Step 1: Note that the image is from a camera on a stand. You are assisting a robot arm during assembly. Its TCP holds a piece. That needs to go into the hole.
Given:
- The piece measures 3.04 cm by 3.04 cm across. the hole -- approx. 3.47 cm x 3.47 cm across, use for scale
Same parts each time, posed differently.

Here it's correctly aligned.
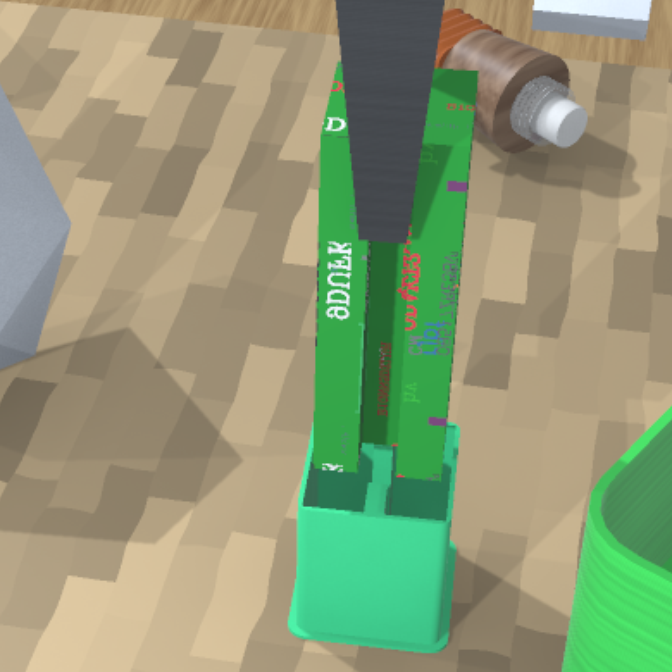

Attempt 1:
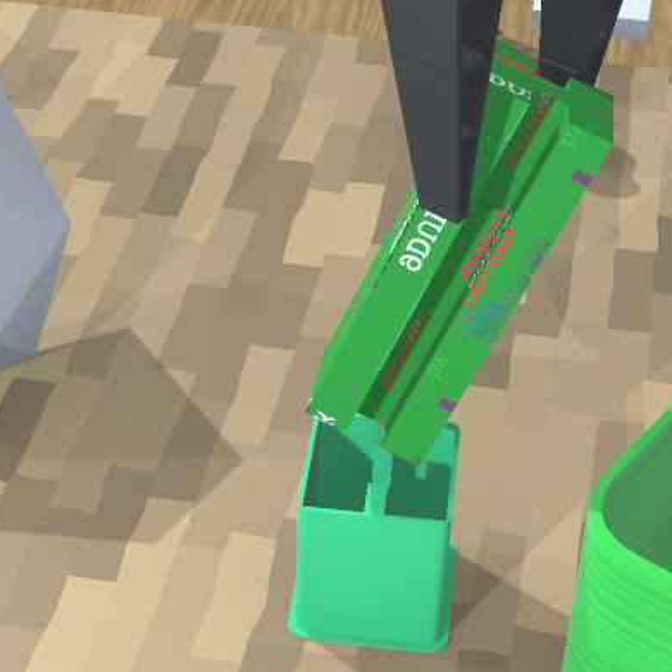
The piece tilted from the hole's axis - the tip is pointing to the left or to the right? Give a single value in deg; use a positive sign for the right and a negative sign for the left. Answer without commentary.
-23
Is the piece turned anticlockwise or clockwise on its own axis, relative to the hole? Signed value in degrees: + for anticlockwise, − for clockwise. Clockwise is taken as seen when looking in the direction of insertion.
-4
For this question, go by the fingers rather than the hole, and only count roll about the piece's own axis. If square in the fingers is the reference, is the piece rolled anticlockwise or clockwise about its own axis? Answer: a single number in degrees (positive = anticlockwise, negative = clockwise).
25
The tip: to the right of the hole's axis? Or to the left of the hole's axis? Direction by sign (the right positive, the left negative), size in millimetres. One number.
-3
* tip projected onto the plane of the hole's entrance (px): [368, 443]

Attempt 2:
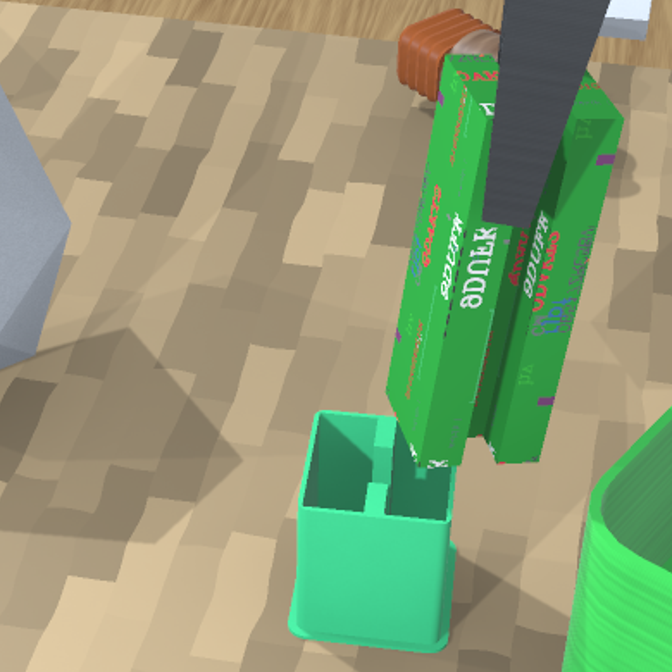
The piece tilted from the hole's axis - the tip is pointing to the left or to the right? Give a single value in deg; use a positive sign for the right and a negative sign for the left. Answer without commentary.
-5
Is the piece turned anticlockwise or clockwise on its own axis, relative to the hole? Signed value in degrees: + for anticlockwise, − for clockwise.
20
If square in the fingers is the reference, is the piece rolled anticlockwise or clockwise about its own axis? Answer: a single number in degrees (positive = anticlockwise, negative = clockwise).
20
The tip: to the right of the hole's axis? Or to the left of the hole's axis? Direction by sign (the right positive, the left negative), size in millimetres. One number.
19
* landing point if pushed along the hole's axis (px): [457, 452]

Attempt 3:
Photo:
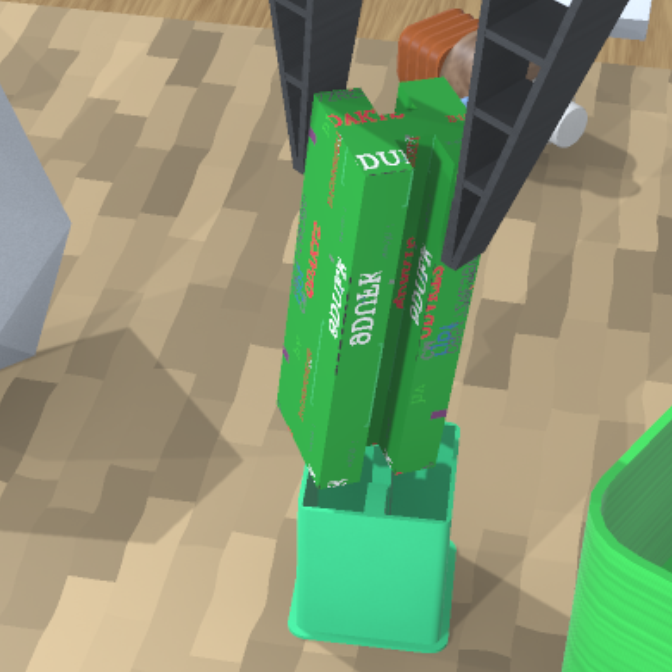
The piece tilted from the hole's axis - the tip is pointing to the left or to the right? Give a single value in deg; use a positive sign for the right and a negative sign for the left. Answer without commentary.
-5
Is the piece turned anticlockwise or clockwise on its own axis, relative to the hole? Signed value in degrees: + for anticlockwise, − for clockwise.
27
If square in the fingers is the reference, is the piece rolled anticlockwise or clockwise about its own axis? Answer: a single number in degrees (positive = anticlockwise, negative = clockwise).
-27
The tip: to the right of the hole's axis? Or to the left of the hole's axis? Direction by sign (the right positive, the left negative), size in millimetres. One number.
-7
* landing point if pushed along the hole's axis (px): [353, 454]
